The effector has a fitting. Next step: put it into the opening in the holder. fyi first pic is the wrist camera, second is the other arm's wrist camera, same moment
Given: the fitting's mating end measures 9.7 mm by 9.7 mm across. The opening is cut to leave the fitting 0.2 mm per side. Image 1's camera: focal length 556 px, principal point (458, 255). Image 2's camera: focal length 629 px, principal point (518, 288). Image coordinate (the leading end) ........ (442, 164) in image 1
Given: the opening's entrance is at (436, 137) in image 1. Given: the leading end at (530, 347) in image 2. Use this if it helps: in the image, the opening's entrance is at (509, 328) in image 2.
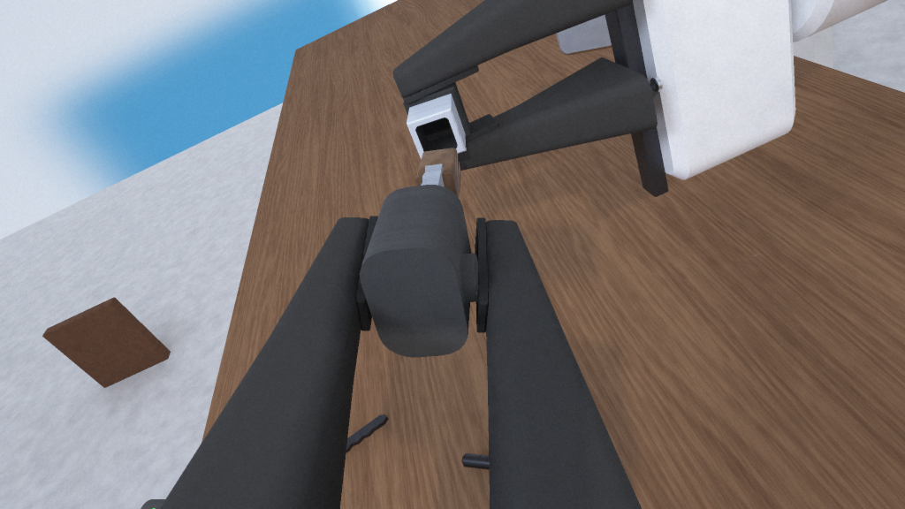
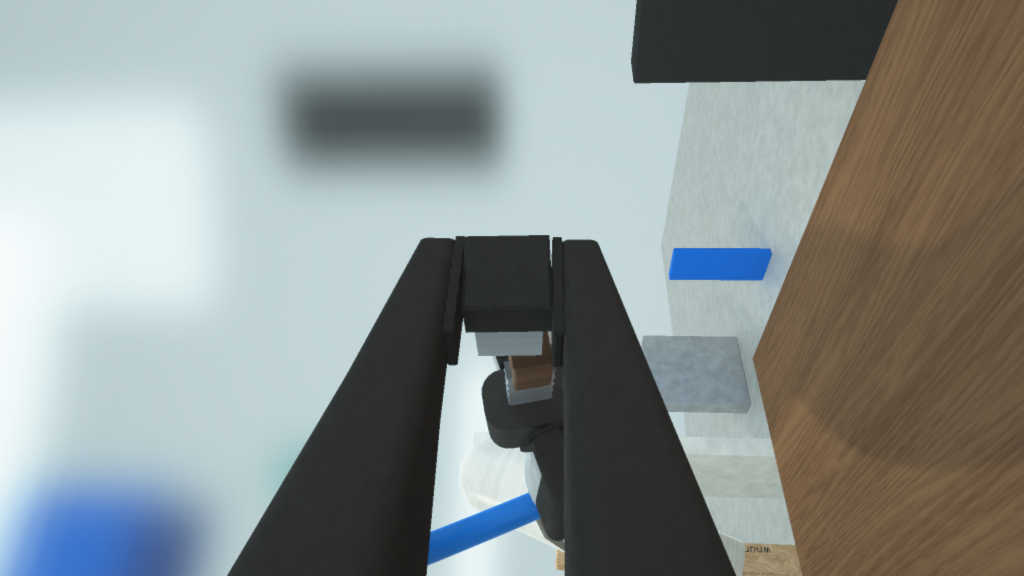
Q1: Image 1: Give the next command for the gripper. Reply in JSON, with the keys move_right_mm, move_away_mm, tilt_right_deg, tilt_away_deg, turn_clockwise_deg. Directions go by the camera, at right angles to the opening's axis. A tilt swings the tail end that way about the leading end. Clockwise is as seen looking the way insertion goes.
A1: {"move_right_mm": -2.0, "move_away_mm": -4.1, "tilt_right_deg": 4, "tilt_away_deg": -2, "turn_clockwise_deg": -9}
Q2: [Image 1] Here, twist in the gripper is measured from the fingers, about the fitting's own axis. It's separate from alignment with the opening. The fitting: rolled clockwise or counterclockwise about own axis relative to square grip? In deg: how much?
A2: 11 deg counterclockwise
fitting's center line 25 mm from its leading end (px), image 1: (433, 210)
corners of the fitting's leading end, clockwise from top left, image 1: (423, 151), (455, 147), (461, 177), (429, 181)
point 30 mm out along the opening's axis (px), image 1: (434, 183)
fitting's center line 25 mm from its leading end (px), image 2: (529, 381)
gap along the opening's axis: 9.4 mm
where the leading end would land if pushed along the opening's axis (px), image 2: (530, 328)
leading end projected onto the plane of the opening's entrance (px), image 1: (442, 151)
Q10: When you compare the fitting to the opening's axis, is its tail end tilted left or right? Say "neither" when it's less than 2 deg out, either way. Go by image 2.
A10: neither
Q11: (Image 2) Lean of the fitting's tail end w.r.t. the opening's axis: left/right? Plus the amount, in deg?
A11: 0 deg
